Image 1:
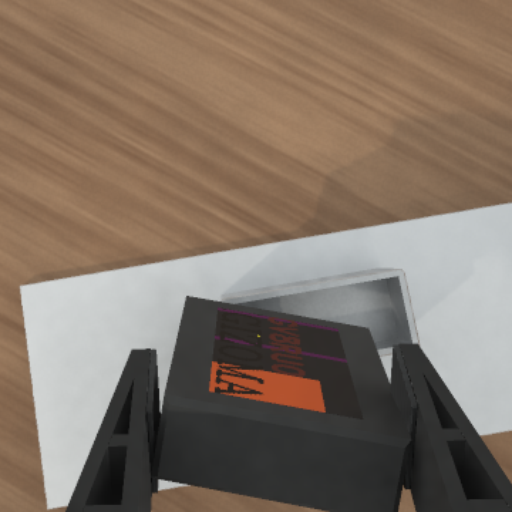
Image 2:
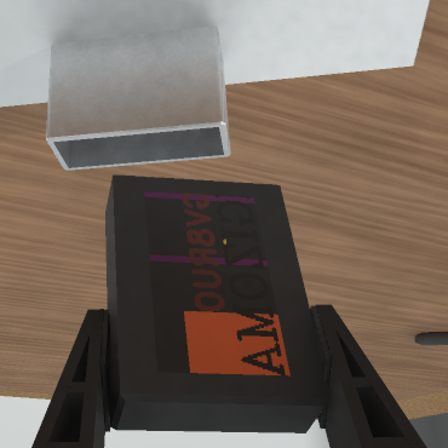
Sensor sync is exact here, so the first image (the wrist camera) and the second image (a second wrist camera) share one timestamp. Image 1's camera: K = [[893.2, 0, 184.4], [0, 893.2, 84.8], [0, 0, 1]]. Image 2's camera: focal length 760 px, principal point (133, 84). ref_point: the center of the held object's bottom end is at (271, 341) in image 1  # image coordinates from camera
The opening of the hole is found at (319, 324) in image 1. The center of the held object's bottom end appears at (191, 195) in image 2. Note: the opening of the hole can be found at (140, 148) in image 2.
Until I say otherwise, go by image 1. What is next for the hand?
Tilt the held object's rear end 2° to the right and 16° toward the top of the picture, pivoting on its leading end. Twist it 19° anticlockwise, as seen from its rear end. Move the held object 11.6 mm to the right and 2.7 mm toward the top of the picture. Then push it straight in.
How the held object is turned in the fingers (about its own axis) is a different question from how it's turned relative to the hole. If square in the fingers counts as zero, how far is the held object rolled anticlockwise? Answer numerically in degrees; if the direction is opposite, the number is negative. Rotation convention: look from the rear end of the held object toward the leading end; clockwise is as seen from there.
-11
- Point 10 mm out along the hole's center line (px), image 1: (324, 327)
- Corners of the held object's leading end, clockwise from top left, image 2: (116, 174), (273, 184), (260, 215), (109, 207)
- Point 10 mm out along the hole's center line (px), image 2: (140, 186)
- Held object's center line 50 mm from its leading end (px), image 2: (218, 411)
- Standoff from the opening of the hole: 13.7 mm
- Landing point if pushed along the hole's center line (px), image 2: (188, 142)
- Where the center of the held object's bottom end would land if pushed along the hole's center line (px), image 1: (267, 336)
